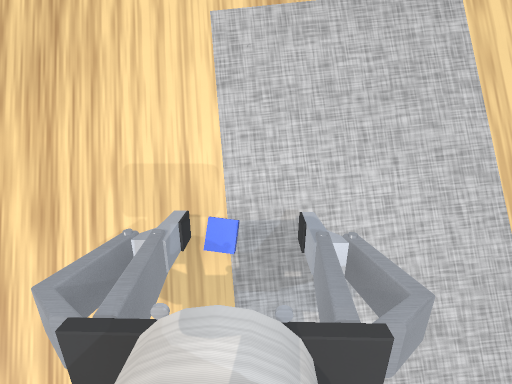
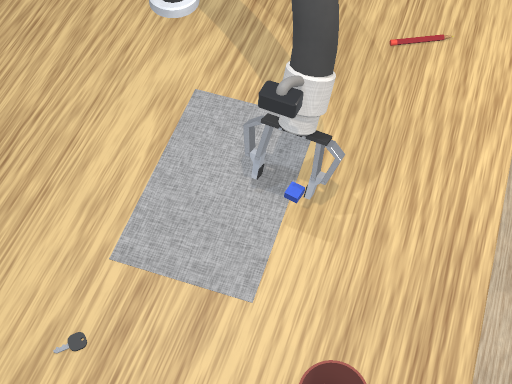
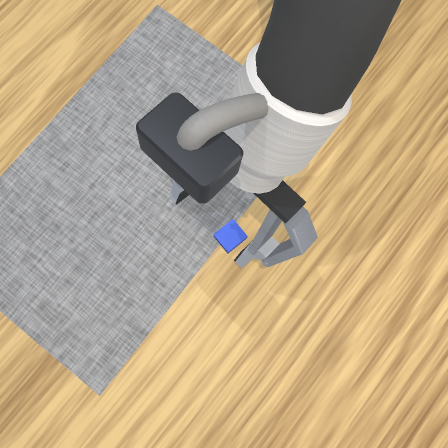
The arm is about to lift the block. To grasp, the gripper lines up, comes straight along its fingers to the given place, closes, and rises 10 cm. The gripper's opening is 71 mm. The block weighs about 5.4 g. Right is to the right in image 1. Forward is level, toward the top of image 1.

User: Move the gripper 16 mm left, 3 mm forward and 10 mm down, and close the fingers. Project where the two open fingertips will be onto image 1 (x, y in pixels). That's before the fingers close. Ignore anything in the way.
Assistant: (171, 219) and (272, 220)

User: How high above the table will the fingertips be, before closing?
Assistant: 13 mm

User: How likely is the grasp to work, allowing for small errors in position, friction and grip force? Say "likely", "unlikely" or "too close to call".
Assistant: likely

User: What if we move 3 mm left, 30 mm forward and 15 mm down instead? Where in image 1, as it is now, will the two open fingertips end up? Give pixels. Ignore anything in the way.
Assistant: (192, 182) and (290, 183)

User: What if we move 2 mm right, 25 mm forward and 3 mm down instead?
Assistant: (195, 187) and (299, 188)

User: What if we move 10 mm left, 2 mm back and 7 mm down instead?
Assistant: (178, 226) and (282, 227)

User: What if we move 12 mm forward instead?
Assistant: (190, 205) and (298, 207)
